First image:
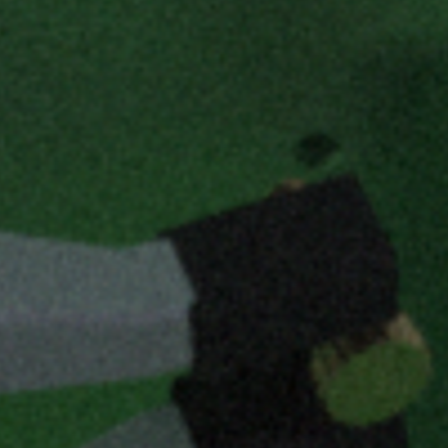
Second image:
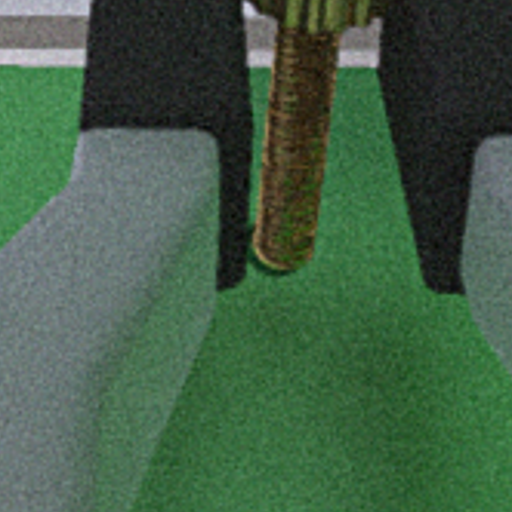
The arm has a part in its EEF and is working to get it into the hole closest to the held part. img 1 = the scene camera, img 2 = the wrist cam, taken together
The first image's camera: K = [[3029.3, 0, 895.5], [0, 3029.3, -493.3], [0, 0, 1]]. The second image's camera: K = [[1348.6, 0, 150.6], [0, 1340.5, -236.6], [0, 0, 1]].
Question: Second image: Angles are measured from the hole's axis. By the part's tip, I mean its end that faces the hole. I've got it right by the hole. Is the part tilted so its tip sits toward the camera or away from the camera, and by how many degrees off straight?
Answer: Tip toward the camera, 20°
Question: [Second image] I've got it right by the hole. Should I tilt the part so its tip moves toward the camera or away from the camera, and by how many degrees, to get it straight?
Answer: Tip away from the camera, 20°
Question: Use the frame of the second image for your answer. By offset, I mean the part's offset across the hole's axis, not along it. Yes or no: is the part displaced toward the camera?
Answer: Yes
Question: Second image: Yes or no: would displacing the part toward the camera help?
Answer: No
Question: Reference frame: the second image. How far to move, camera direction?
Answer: 3.3 mm away from the camera.
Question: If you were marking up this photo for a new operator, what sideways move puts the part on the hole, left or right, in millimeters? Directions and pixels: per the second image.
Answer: Left, 0.8 mm
